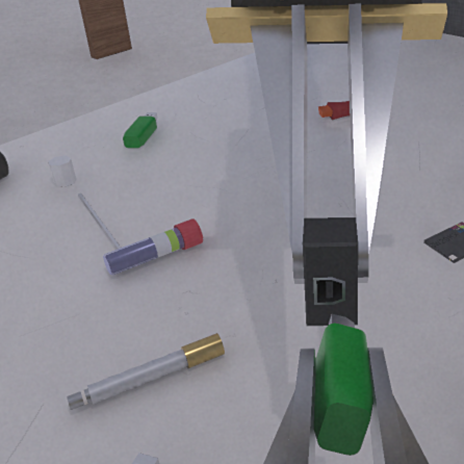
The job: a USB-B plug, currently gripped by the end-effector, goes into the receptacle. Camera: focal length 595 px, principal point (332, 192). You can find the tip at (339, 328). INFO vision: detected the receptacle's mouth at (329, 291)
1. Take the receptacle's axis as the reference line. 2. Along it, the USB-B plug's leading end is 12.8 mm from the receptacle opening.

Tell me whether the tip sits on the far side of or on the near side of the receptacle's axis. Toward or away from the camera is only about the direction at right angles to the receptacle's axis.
far side

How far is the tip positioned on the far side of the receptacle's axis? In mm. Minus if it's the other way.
4.0

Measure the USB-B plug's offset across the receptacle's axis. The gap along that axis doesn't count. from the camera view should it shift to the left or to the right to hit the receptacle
to the left

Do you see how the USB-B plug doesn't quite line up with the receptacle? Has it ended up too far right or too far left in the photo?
It's ended up too far right.

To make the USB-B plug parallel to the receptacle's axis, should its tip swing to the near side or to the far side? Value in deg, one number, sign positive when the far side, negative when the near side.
-13

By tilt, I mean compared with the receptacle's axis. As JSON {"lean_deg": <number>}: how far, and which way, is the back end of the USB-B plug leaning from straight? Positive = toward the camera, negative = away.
{"lean_deg": 13}

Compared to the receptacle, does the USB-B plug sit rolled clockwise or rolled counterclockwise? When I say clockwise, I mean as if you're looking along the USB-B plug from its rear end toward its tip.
clockwise

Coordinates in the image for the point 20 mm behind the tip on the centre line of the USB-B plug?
(341, 363)

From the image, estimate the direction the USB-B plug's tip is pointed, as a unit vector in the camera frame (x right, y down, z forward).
[-0.01, -0.25, 0.97]

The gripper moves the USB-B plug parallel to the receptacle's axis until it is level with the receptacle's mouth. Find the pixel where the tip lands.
(339, 301)

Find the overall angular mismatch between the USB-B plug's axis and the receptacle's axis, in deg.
13
